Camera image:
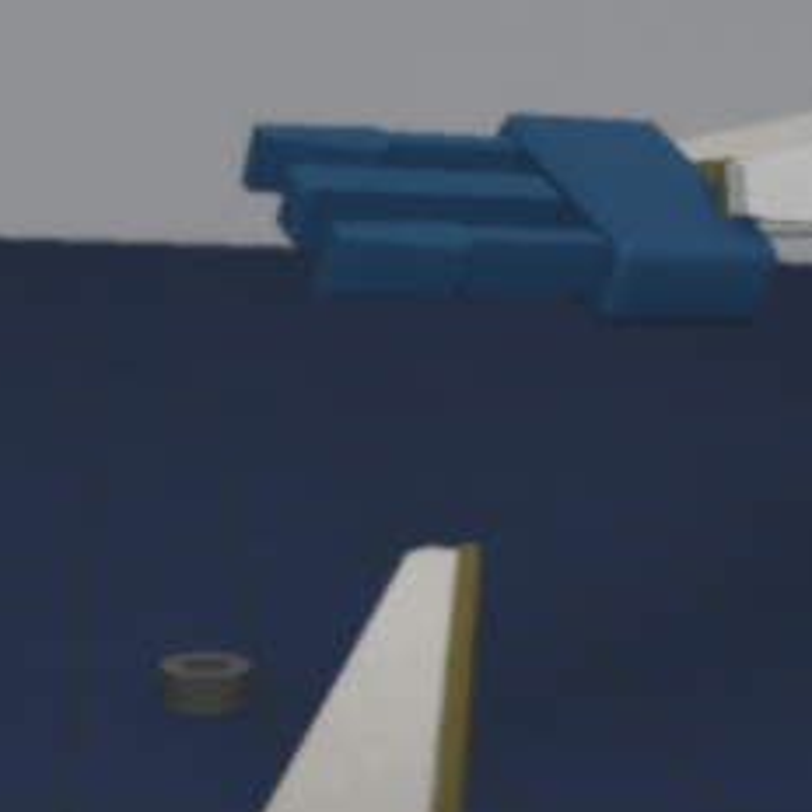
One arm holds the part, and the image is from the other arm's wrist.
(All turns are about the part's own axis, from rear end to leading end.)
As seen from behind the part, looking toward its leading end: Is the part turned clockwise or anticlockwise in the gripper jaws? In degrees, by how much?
Anticlockwise, 31 deg
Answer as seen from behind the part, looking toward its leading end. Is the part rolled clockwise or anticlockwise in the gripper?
Anticlockwise
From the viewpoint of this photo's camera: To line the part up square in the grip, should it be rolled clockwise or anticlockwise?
Anticlockwise
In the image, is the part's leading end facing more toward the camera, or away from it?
Toward
